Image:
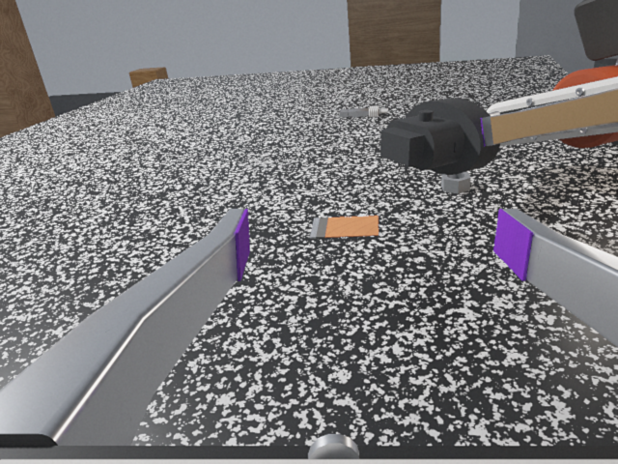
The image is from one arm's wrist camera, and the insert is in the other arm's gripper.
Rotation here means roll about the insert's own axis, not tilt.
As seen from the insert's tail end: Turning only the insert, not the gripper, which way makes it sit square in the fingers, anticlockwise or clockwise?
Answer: Clockwise
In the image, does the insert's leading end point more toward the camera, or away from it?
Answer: Toward
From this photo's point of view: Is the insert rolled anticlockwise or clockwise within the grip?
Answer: Clockwise
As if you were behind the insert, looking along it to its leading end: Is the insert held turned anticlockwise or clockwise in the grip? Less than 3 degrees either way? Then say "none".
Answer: Anticlockwise
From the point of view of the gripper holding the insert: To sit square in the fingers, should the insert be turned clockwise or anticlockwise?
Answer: Clockwise
